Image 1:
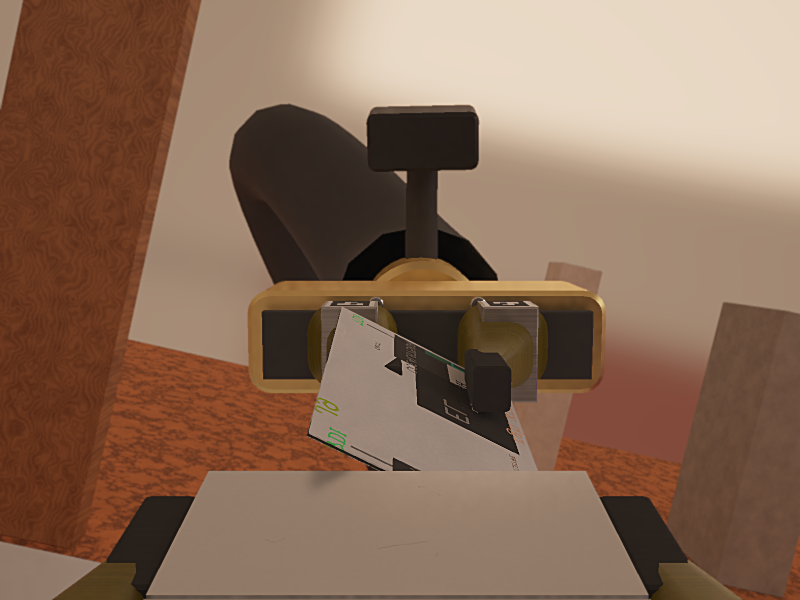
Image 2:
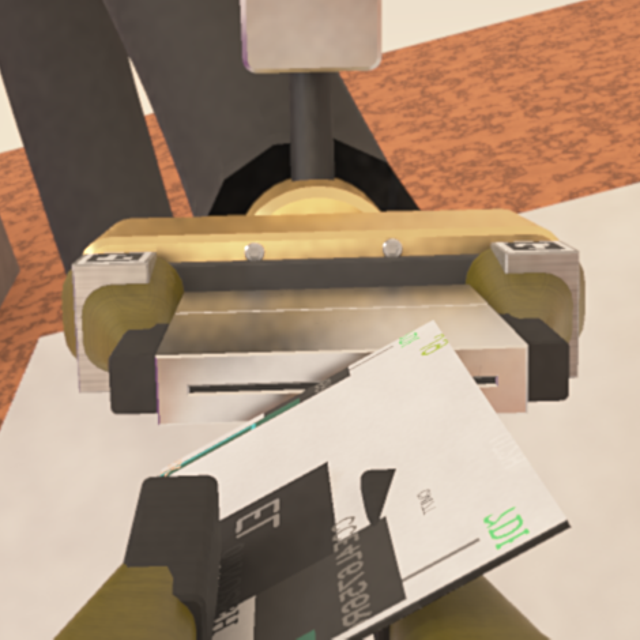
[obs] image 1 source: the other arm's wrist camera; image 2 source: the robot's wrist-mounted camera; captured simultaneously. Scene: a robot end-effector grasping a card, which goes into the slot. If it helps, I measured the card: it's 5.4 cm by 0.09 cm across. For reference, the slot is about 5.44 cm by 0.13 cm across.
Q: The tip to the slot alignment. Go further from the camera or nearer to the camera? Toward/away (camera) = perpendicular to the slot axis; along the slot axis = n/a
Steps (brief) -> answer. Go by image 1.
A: Image 1: tip at [441, 498], slot at [397, 502]
Image 2: tip at [298, 396], slot at [343, 385]
Let g be the gap along the axis, d the offset away from image 1's camera, and s the offset to the right in image 1
s ≈ 7.9 mm
In image 1 it looks 0.6 mm out along the axis: 0.49 g - 0.87 d + 0.05 s = 0.6
In image 2 it looks 0.2 mm out along the axis: 0.28 g + 0.93 d - 0.23 s = 0.2
Solving: g = 2.8 mm, d = 1.3 mm
Final answer: nearer
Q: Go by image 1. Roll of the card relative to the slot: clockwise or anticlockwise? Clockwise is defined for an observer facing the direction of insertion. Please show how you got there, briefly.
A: Across its tip, its midline runs from [314, 437] to [563, 557]
Matched to the slot, that would run from [299, 498] to [583, 498]
So it's rolled about 28° anticlockwise
Final answer: anticlockwise
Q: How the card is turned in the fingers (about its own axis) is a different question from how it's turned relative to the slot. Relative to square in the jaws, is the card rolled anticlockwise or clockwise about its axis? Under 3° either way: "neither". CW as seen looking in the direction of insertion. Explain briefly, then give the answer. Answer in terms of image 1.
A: Across its tip, its midline runs from [314, 437] to [563, 557]
Square in the fingers, that would run from [299, 498] to [583, 498]
So it's rolled about 28° anticlockwise
Final answer: anticlockwise
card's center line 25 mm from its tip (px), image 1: [435, 440]
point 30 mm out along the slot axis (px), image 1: [397, 432]
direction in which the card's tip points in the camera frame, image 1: [0.00, 0.25, -0.97]
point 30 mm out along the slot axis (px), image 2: [355, 441]
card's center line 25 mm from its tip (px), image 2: [301, 444]
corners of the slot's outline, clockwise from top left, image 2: [194, 386], [490, 377], [490, 384], [194, 393]
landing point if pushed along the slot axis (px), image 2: [297, 392]
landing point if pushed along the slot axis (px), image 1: [442, 507]
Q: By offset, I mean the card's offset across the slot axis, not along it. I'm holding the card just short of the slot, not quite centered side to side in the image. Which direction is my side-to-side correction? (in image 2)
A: Rightward.
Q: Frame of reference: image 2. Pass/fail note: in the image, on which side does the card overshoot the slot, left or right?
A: Left
